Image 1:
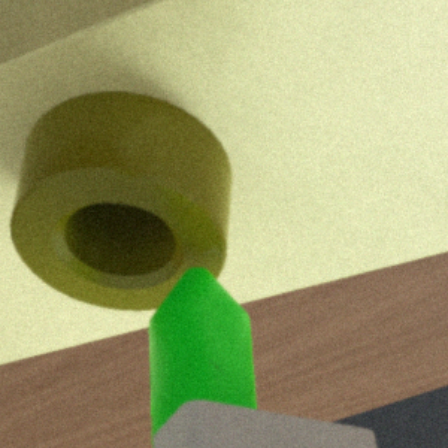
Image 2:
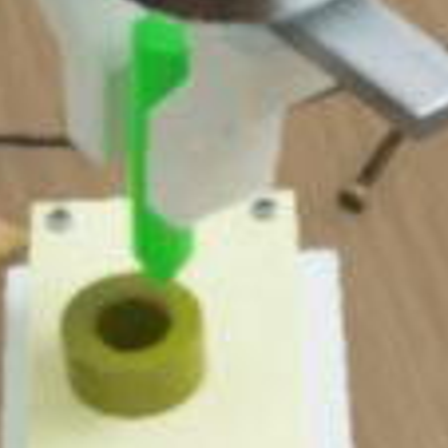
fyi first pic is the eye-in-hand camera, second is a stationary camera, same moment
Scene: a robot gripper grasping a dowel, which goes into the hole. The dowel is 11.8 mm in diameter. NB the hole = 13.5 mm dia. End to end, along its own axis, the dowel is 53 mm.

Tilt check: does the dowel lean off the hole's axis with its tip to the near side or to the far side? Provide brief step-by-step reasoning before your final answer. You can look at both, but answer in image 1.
Tip at (196, 274)
10 mm back along its center line: (200, 346)
If it were straight, that would be at (190, 344)
The difference has a component of 1.9 px to the far side
At about 4.85 px/mm, that's 1.9 / 4.85 = 0.4 mm
Its tail end leans asin(0.4 / 10) = 2° that way, so its tip points to the near side
Answer: near side

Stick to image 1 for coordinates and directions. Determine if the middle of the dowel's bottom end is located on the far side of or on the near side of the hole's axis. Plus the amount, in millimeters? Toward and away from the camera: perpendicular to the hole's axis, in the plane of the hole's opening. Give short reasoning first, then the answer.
Image 1: tip at (196, 274), hole at (118, 248)
Image 2: tip at (162, 279), hole at (131, 320)
Let g be the gap along the axis, d the offset away from image 1's camera, and s the offset to the right in image 1
s ≈ 9.6 mm
In image 1 it looks 1.5 mm out along the axis: 0.78 g + 0.63 d - 0.03 s = 1.5
In image 2 it looks 6.6 mm out along the axis: 0.7 g - 0.45 d + 0.56 s = 6.6
Solving: g = 2.0 mm, d = 0.4 mm
Answer: 0.4 mm to the far side

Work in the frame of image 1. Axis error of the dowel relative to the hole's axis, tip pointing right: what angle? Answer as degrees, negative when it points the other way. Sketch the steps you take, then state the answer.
Tip at (196, 274)
10 mm back along its center line: (200, 346)
If it were straight, that would be at (190, 344)
The difference has a component of 10.1 px right
At about 8.66 px/mm, that's 10.1 / 8.66 = 1.2 mm
Its tail end leans asin(1.2 / 10) = 7° that way, so its tip points left
Answer: -7
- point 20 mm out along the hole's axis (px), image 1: (99, 392)
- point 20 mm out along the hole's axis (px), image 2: (120, 239)
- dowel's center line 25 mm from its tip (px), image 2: (164, 168)
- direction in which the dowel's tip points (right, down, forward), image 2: [-0.09, 0.68, 0.73]
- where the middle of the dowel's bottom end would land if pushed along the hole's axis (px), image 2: (163, 287)
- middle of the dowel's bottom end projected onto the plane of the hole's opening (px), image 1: (198, 261)

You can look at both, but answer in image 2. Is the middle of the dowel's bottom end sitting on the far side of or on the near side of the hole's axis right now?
far side

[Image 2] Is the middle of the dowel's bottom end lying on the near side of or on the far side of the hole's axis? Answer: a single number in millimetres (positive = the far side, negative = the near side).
7.3
